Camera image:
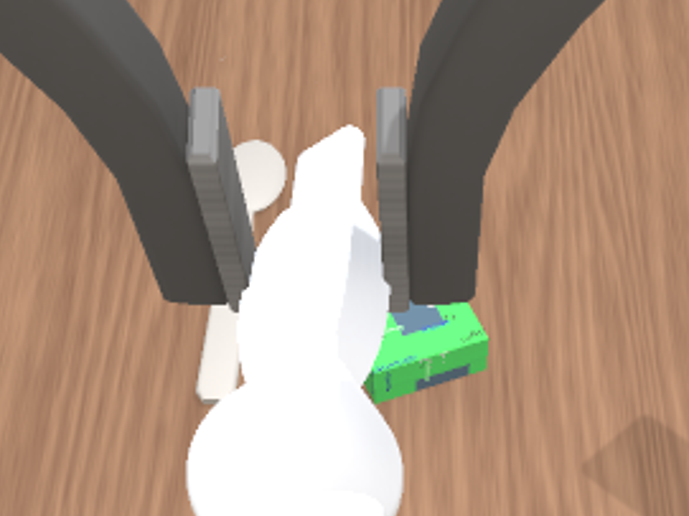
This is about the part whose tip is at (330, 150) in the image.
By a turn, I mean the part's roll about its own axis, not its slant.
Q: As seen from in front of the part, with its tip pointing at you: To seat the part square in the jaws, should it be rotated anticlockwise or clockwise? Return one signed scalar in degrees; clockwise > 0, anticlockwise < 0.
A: -30
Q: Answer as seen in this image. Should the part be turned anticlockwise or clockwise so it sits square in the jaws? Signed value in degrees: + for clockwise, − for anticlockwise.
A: 30
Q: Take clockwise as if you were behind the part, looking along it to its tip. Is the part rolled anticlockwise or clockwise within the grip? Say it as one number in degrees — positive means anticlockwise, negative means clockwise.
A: 30
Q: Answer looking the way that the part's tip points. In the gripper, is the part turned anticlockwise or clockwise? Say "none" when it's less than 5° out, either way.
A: Anticlockwise
